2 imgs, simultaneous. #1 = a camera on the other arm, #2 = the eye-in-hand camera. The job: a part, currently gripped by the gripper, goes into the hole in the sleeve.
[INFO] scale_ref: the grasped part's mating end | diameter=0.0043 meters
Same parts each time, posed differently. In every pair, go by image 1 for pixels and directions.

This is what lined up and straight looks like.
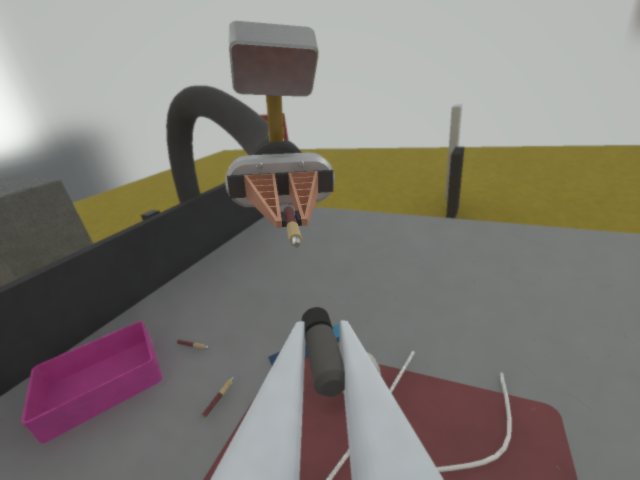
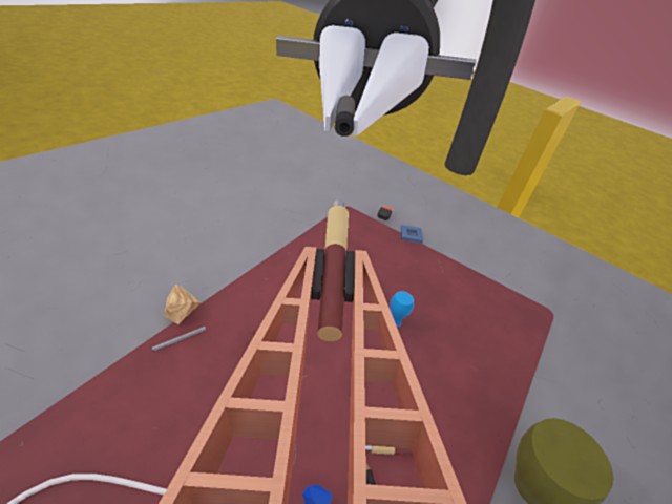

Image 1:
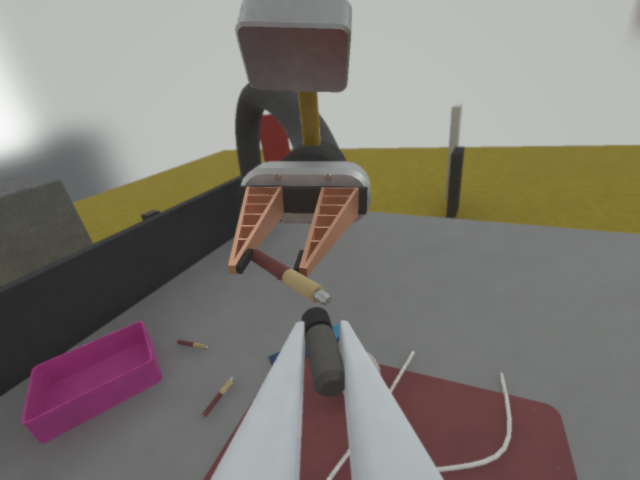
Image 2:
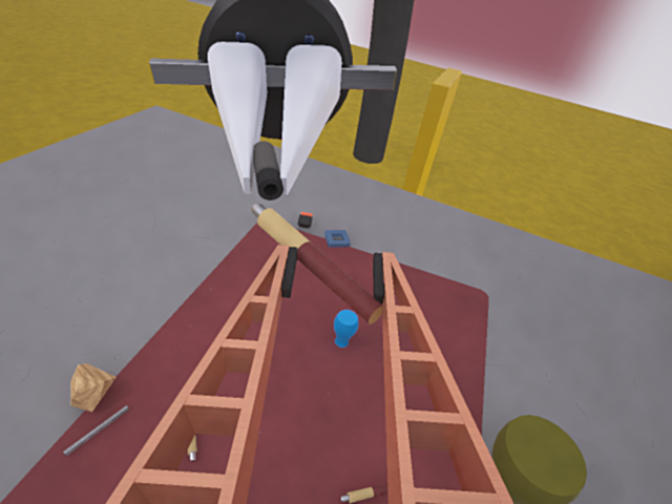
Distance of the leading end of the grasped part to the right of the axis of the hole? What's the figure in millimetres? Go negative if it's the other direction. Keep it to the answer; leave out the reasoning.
6
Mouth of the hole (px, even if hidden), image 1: (315, 318)
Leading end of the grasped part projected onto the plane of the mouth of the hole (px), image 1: (333, 316)

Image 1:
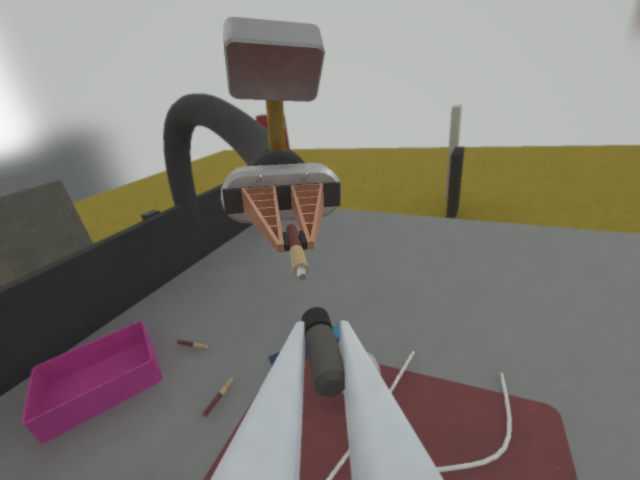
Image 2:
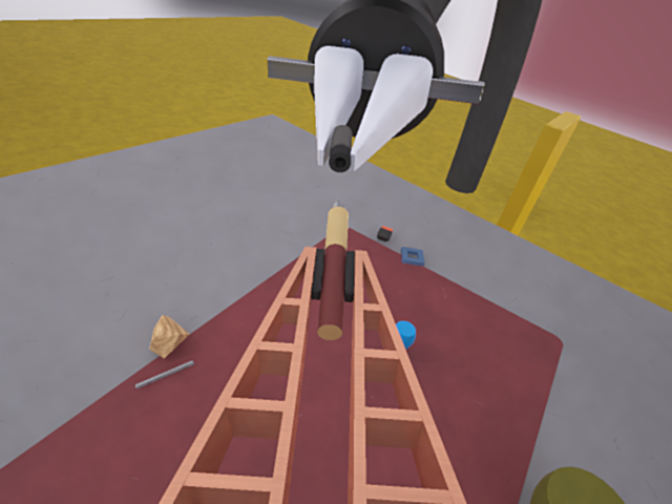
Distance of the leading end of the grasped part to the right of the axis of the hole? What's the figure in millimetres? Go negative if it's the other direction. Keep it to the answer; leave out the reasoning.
-1
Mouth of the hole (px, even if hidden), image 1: (315, 318)
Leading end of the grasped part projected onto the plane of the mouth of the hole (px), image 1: (312, 320)

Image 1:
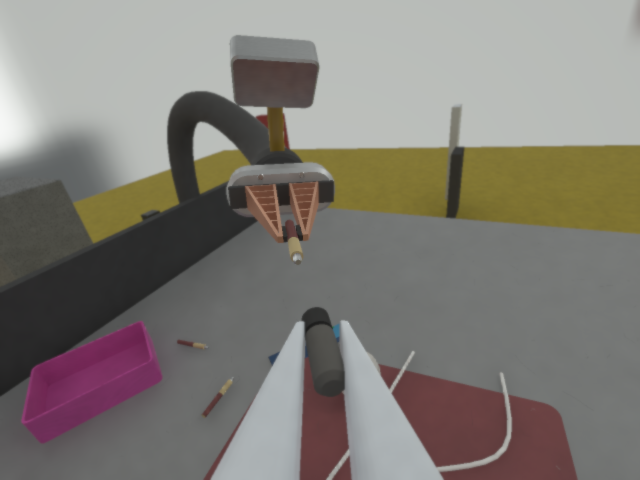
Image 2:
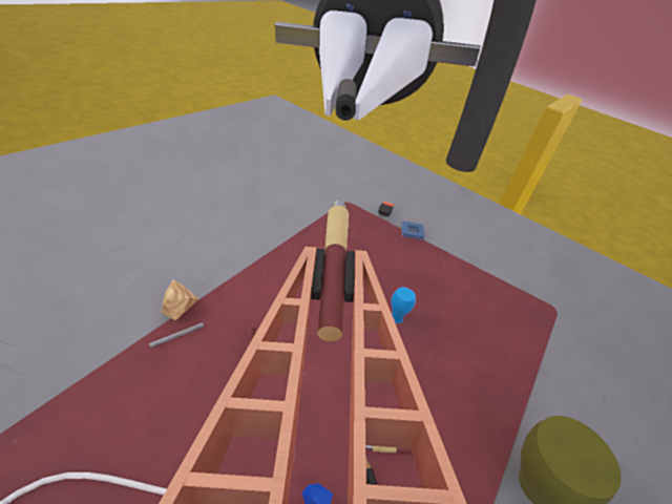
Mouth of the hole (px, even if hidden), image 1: (315, 318)
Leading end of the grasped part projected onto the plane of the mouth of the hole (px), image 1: (315, 339)

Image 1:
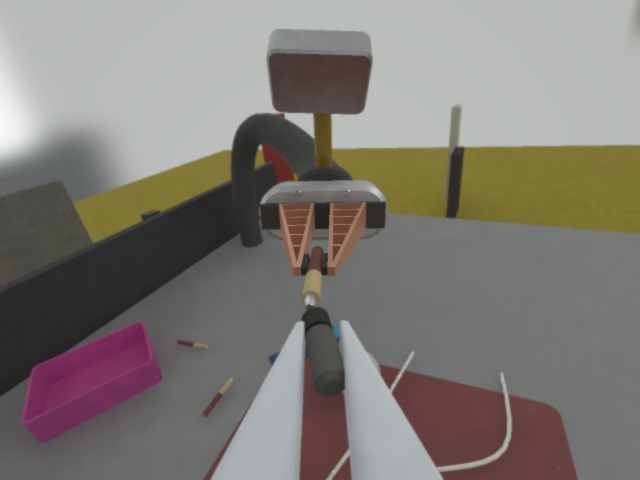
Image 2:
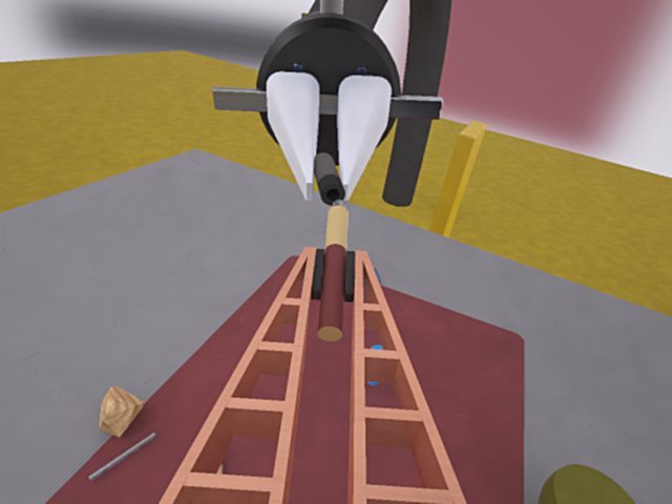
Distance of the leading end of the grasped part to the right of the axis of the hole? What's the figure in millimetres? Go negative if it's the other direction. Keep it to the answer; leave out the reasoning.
-1
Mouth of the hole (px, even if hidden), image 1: (315, 318)
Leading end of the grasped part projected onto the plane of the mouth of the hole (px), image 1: (312, 318)

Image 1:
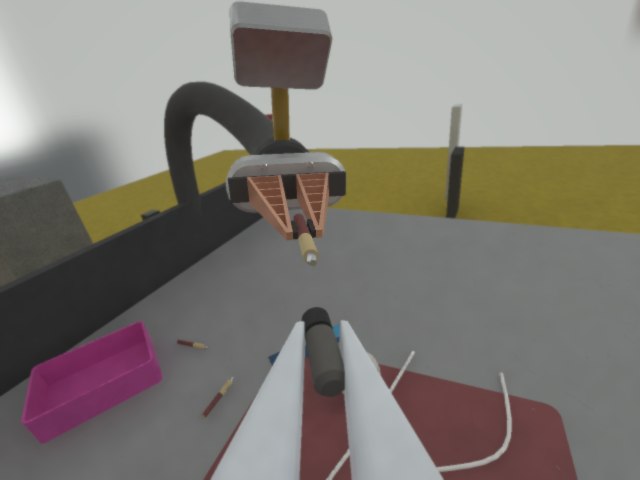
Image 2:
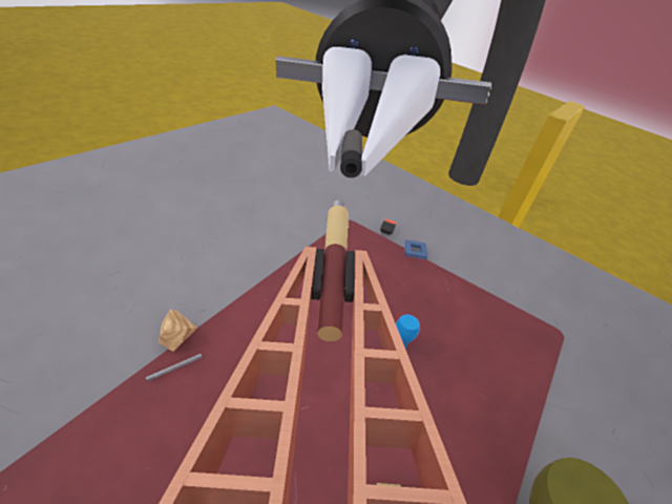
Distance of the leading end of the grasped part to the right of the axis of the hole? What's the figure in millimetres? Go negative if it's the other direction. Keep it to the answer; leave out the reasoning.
5
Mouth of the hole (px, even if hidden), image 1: (315, 318)
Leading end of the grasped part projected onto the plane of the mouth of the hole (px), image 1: (326, 306)
